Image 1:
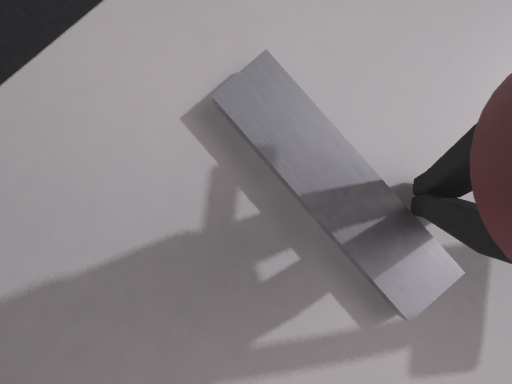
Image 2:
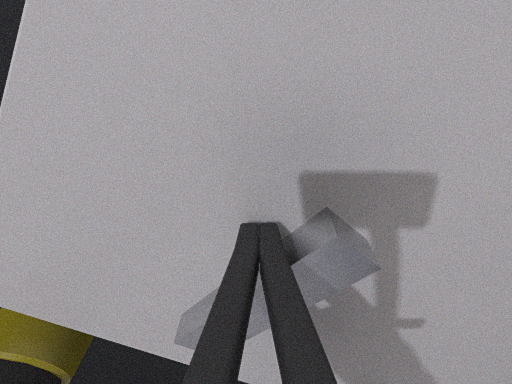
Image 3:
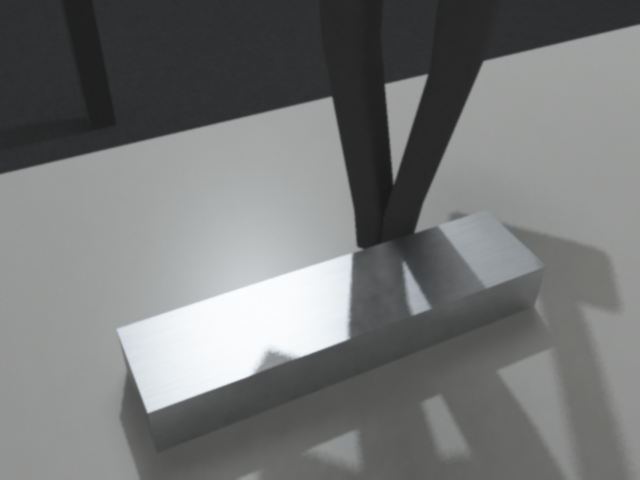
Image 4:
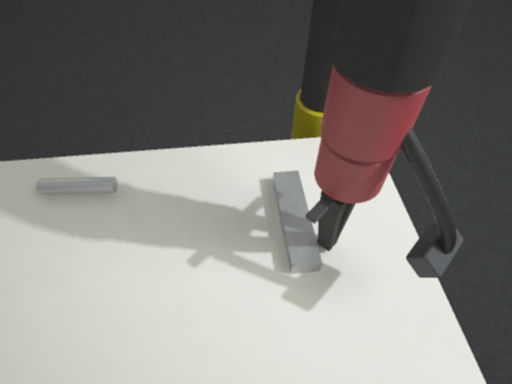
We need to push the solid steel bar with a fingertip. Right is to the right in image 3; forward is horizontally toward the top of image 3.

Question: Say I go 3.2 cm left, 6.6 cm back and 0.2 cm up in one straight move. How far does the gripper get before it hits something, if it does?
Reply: About 0.4 cm
